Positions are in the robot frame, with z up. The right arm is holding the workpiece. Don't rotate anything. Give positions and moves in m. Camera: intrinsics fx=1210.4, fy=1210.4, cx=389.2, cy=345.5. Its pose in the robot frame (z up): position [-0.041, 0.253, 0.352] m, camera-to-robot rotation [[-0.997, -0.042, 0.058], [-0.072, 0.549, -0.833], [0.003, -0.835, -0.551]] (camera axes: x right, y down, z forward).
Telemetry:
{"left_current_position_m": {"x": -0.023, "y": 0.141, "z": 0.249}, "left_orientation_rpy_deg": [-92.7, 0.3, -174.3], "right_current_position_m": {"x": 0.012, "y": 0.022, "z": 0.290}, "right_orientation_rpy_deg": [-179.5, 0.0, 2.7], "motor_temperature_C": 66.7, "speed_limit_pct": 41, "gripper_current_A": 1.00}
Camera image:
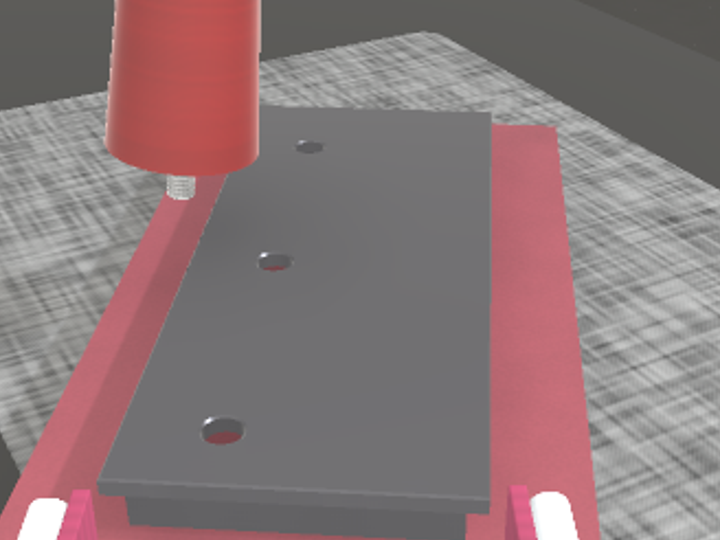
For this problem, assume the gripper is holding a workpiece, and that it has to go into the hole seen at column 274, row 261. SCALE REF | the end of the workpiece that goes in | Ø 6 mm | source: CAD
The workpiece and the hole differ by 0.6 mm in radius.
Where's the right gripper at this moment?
{"x": 0.012, "y": 0.022, "z": 0.290}

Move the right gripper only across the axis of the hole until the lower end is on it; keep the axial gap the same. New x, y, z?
{"x": -0.010, "y": 0.035, "z": 0.290}

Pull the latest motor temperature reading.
66.7 C
